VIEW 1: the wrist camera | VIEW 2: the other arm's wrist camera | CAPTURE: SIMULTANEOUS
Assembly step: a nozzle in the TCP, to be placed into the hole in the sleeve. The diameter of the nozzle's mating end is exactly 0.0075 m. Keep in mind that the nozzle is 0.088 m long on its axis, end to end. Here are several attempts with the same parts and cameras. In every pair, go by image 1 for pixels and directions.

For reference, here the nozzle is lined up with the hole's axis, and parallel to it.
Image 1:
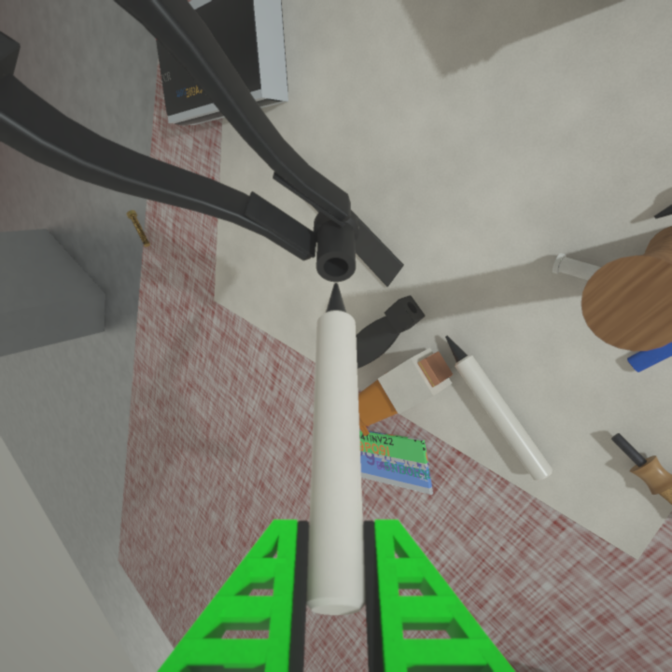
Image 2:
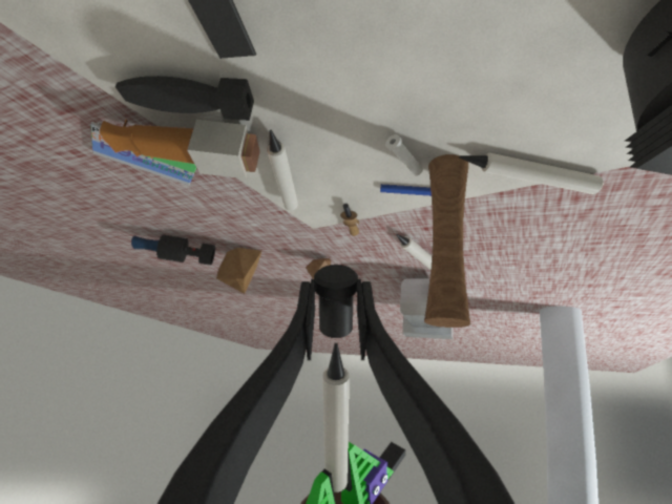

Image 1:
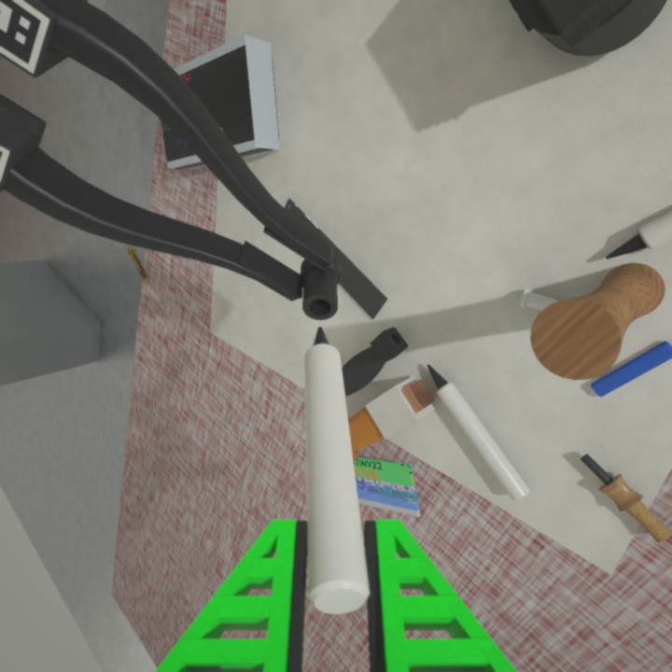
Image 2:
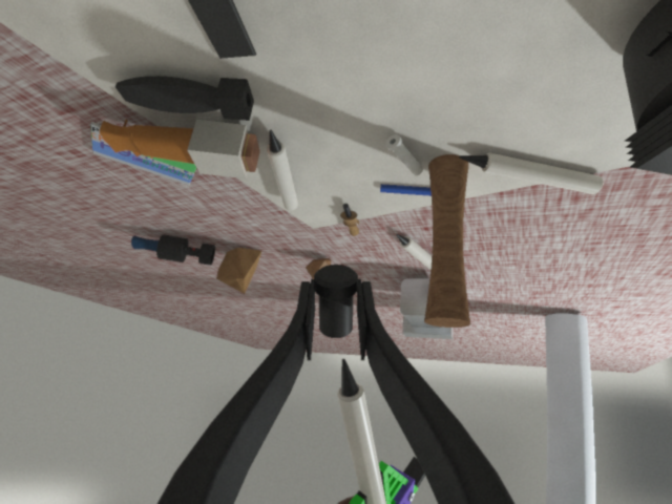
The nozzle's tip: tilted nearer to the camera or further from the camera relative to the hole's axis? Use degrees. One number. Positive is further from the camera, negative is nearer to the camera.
11

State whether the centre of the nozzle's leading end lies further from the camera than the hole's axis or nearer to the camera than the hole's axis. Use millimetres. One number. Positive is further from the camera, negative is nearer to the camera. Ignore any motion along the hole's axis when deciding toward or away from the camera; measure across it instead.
-3.6

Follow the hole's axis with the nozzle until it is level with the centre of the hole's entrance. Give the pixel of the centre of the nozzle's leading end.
(320, 300)

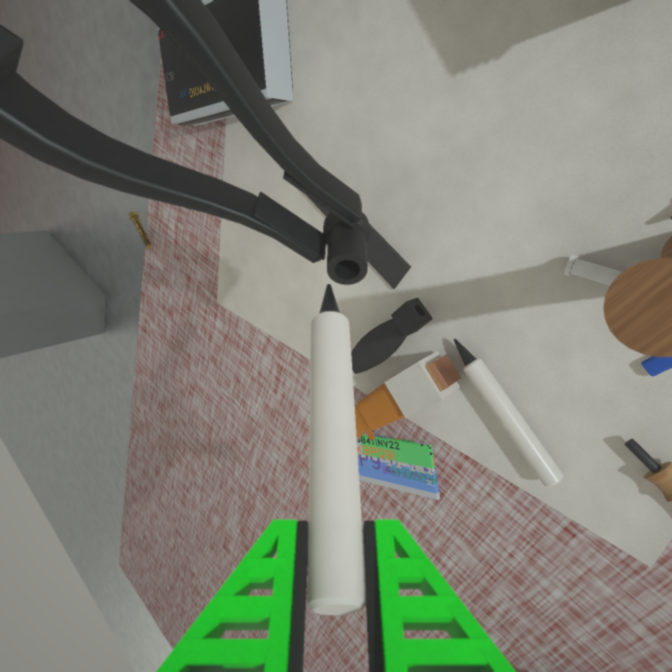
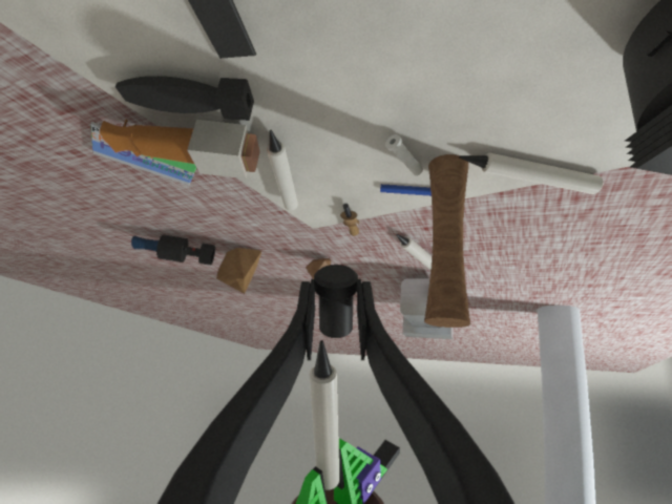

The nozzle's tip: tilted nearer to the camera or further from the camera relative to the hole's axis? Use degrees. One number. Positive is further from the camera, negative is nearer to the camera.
0

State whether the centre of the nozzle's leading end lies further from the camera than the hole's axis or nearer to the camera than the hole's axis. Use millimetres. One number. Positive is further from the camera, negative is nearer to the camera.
2.4

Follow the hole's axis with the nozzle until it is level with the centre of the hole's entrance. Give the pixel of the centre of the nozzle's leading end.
(329, 275)
